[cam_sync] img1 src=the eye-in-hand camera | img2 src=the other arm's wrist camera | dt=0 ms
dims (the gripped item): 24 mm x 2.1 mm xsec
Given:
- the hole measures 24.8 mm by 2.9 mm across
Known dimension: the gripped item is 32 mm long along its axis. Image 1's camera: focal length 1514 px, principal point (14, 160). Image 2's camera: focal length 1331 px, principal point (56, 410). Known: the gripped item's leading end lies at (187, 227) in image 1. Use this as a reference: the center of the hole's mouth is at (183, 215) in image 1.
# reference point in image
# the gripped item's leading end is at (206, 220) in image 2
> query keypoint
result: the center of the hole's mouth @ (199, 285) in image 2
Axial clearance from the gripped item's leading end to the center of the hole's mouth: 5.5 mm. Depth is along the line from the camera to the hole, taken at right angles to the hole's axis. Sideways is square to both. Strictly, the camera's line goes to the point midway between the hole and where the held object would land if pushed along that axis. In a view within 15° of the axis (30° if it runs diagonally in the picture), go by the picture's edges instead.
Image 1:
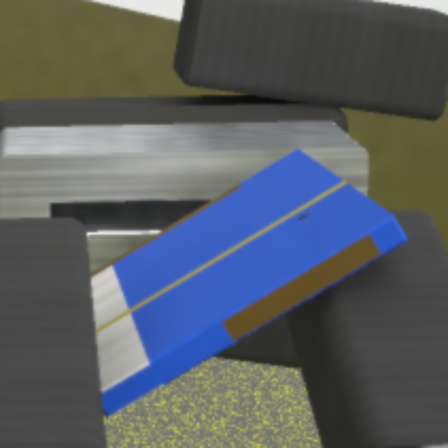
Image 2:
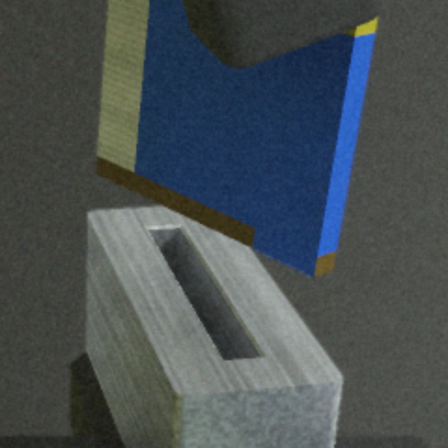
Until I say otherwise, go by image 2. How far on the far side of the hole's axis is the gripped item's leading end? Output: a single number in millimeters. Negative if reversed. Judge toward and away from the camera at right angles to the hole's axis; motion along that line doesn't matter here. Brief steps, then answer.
Image 2: leading end at (206, 220), hole at (199, 285)
Image 1: leading end at (187, 227), hole at (183, 215)
Let g be the gap along the axis, d the offset away from image 2's camera, and s the offset to the right in image 2
s ≈ 0.2 mm
In image 2 it looks 5.1 mm out along the axis: 0.91 g + 0.42 d = 5.1
In image 1 it looks -0.1 mm across the axis (right is positive): -0.76 d + 0.65 s = -0.1
Solving: g = 5.5 mm, d = 0.3 mm
So: 0.3
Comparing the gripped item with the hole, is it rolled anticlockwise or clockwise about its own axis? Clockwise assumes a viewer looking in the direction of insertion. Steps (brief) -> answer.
Across its leading end, its midline runs from (104, 173) to (323, 275)
Matched to the hole, that would run from (170, 165) to (249, 287)
So it's rolled about 30° anticlockwise
So: anticlockwise
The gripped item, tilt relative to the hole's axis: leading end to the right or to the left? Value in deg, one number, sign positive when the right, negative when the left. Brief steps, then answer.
Leading end at (206, 220)
10 mm back along its center line: (221, 96)
If it were straight, that would be at (213, 96)
The difference has a component of 7.5 px to the right
At about 13.42 px/mm, that's 7.5 / 13.42 = 0.6 mm
Its back end leans asin(0.6 / 10) = 3° that way, so its leading end points to the left
So: -3
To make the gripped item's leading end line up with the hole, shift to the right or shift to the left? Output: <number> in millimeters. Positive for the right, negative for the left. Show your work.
Leading end at (206, 220), hole at (199, 285)
Gap along the axis ≈ 5.5 mm
Pushed straight in, it lands at (202, 284)
Its miss has a component of 2.4 px to the right
Scale that way ≈ 12.43 px/mm
Offset = 2.4 / 12.43 = 0.2 mm
So: -0.2
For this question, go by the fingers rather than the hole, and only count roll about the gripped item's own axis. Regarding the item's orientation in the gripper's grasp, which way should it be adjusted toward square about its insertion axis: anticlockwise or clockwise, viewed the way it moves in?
Clockwise
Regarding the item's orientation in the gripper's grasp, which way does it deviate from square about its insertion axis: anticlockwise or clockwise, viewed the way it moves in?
Anticlockwise
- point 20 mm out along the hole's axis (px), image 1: (210, 275)
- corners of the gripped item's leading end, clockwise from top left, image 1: (67, 286), (297, 148), (309, 167), (79, 306)
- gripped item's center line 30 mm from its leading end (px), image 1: (244, 311)
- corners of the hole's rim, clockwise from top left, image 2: (147, 227), (179, 225), (262, 355), (224, 358)
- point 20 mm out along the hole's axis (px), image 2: (214, 37)
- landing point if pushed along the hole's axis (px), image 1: (180, 213)
